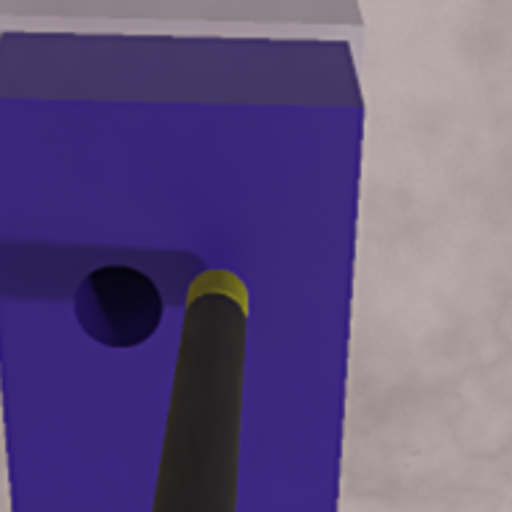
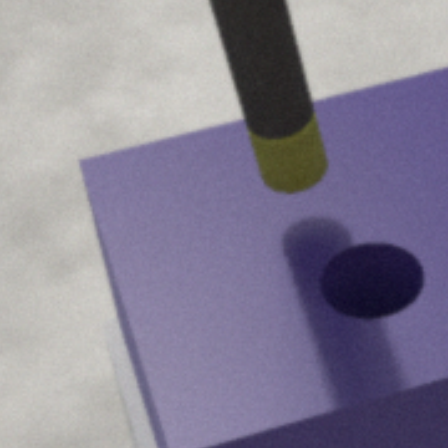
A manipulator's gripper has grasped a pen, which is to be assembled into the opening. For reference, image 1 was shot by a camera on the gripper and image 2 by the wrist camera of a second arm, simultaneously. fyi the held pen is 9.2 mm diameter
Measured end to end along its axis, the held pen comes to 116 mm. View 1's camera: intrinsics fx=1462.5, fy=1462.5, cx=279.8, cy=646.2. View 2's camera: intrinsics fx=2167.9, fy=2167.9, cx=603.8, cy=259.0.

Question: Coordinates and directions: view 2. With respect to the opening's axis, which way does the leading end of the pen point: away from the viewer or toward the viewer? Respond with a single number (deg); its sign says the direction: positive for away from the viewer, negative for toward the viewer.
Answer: 3
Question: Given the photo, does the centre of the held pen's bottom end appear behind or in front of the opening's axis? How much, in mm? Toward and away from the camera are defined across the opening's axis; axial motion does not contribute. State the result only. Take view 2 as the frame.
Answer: Behind, 14.4 mm
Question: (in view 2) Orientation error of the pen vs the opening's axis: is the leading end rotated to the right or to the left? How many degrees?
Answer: Right, 5°
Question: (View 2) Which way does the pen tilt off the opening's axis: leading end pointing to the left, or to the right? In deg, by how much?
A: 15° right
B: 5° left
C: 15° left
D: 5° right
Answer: D
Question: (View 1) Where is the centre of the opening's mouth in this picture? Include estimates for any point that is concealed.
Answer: (118, 307)
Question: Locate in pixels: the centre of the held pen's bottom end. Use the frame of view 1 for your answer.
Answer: (217, 296)
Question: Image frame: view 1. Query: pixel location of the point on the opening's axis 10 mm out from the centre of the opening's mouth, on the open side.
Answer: (114, 334)
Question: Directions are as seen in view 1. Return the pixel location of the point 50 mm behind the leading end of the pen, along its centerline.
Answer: (203, 429)
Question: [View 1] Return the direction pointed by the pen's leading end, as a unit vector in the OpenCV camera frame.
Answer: [0.00, -0.53, 0.85]
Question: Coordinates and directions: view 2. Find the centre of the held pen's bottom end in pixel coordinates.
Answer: (295, 172)
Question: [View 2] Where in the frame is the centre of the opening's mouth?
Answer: (372, 280)
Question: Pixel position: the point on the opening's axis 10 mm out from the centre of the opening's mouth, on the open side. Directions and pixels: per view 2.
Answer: (366, 227)
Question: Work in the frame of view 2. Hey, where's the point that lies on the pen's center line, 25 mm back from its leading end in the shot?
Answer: (259, 40)
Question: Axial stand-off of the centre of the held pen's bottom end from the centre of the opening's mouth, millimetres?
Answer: 7.6 mm
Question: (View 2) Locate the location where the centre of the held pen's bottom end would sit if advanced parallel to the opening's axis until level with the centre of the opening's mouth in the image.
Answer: (301, 212)
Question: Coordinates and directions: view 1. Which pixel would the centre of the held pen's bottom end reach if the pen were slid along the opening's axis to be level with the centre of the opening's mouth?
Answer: (218, 276)
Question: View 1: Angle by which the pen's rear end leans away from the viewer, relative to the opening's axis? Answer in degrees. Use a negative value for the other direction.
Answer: -5
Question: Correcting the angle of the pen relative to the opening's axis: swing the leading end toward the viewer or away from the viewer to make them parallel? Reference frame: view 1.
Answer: Toward
